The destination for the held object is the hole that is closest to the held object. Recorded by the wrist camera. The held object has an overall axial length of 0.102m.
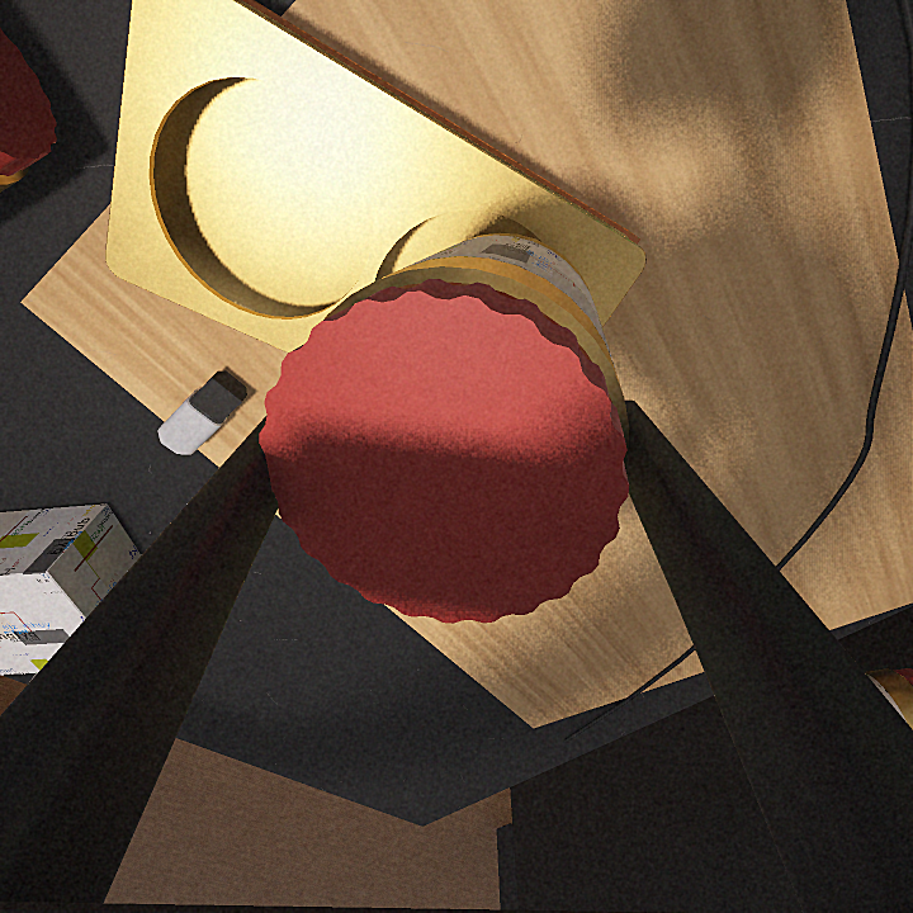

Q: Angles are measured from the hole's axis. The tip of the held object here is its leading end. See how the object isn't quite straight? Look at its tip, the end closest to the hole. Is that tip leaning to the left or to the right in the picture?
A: Right

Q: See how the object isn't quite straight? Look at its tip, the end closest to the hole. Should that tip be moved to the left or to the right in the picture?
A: Left

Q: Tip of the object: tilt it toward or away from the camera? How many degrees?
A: Toward, 8.8°

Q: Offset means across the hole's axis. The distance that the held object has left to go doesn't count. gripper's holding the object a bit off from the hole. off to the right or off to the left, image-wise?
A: to the right

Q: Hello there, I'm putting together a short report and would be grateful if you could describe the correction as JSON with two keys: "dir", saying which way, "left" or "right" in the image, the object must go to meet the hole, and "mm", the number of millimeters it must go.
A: {"dir": "left", "mm": 10}

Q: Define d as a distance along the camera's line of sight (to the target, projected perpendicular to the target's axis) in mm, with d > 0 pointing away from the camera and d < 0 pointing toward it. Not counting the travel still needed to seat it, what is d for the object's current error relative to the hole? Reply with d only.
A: 2

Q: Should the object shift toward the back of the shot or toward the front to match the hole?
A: Toward the front
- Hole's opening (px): (468, 317)
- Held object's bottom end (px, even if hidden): (499, 335)
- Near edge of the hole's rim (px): (456, 211)
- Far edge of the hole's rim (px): (477, 402)
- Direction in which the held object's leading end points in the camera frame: [0.18, -0.45, 0.87]
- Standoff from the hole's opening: 15 mm
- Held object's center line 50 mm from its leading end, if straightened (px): (511, 407)
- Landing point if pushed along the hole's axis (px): (497, 320)
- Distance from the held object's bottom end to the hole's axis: 11 mm
